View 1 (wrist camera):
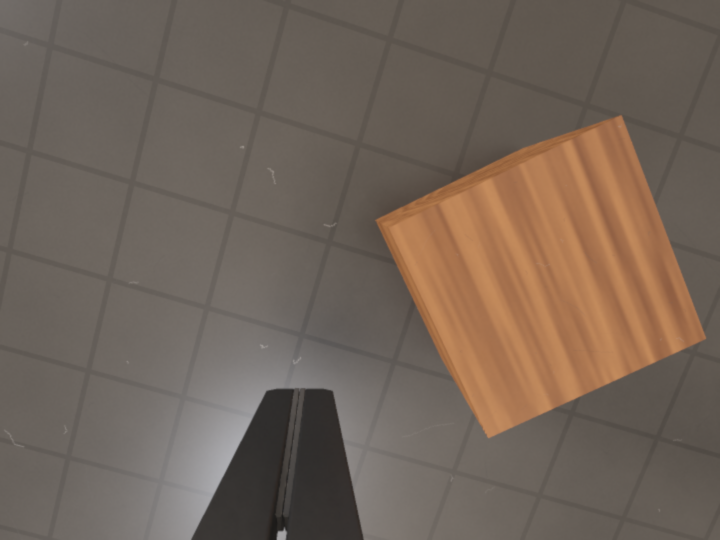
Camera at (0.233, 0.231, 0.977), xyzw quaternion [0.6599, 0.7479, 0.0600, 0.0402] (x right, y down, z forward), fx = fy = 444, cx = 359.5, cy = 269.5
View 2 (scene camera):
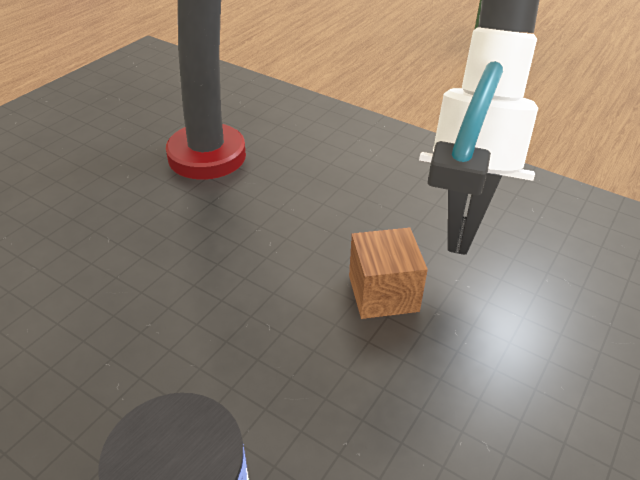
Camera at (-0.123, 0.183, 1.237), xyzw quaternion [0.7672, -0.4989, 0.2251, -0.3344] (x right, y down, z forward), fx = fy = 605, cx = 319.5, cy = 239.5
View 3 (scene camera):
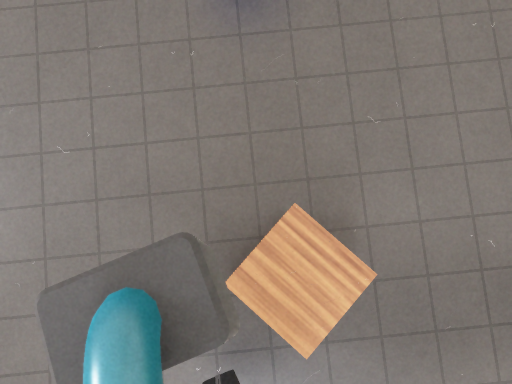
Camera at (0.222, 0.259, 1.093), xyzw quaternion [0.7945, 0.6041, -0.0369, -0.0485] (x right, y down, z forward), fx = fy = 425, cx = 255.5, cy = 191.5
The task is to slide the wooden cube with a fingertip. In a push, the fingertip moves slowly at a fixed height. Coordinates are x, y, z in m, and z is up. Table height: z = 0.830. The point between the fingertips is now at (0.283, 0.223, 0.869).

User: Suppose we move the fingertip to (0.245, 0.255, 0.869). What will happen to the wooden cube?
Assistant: It slides, and turns clockwise by about 10° (seen from above).

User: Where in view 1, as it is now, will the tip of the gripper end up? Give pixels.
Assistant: (443, 266)
